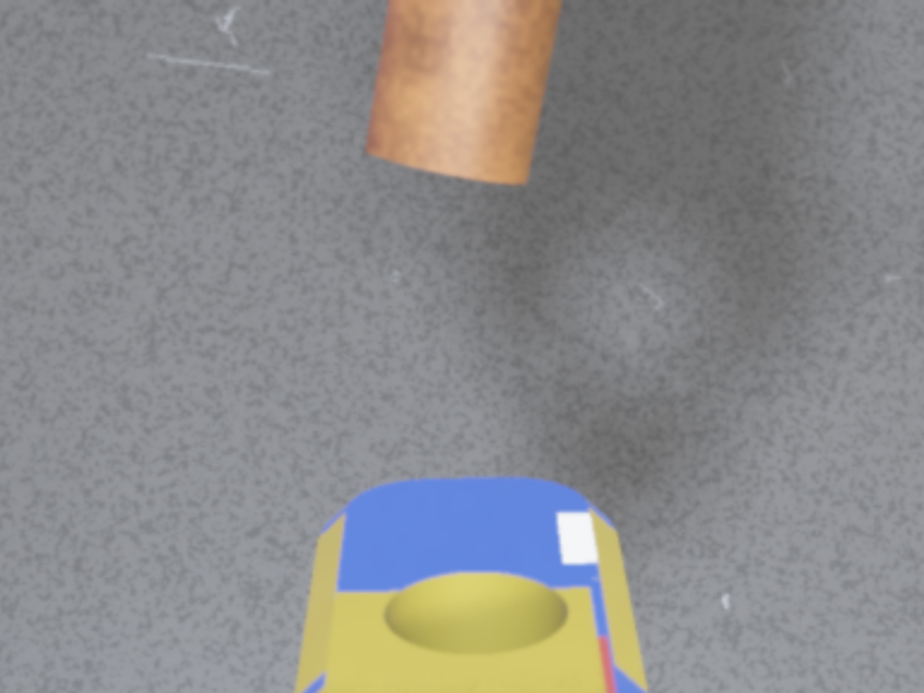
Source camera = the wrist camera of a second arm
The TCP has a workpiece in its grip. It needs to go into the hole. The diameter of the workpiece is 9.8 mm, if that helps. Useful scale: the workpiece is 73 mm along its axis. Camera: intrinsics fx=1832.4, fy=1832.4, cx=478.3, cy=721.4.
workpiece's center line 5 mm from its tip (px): (461, 78)

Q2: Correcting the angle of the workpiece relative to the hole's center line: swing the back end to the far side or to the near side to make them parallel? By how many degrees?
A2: 8° to the near side

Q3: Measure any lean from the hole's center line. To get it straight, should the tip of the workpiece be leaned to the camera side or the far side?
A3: Lean it 8° to the far side.
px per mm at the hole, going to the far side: 6.7
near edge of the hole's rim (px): (477, 654)
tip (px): (446, 165)

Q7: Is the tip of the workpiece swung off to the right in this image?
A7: No.

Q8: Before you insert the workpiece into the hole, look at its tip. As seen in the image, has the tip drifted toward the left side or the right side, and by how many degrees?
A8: The left side, 12 degrees
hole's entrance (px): (476, 611)

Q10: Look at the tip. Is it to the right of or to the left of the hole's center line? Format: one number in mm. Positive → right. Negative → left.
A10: -1.3

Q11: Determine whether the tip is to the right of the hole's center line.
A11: no
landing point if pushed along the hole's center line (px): (456, 603)

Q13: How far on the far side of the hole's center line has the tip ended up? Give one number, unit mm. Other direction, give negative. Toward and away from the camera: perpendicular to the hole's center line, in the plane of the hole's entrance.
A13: 1.3

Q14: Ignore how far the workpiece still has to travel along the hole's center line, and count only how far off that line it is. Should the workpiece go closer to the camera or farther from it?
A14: Closer
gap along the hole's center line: 29.0 mm
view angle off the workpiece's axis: 85°
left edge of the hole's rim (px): (383, 613)
